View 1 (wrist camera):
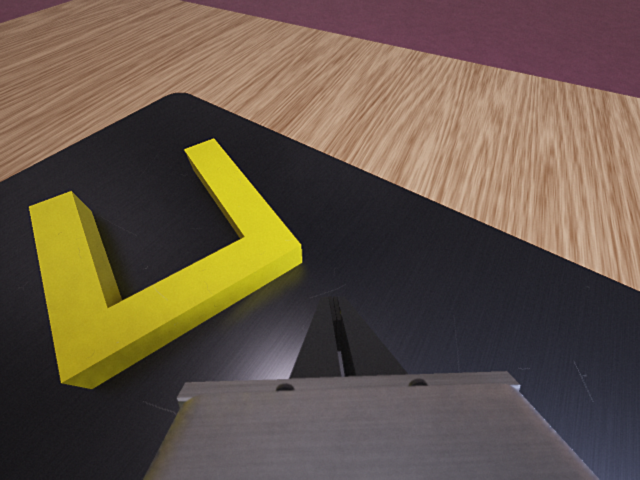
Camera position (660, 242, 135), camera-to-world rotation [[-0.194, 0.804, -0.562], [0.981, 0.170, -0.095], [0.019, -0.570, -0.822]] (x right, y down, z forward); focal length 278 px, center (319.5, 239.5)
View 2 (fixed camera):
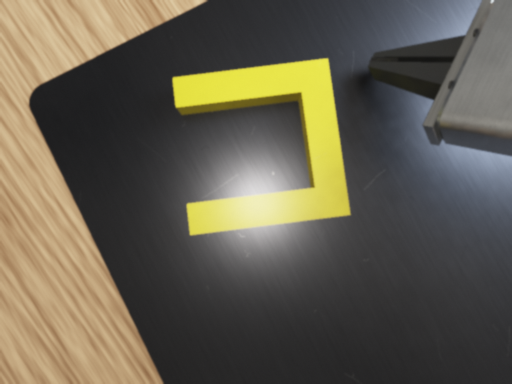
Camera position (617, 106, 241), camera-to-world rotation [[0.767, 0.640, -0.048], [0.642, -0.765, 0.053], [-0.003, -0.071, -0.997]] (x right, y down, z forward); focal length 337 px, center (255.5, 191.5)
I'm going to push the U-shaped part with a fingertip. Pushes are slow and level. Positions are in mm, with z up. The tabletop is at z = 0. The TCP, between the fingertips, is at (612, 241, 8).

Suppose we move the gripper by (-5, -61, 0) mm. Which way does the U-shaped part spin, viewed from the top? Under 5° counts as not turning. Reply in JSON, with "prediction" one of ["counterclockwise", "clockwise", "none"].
{"prediction": "none"}

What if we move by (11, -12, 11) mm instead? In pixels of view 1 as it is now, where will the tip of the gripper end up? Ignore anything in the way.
(301, 320)
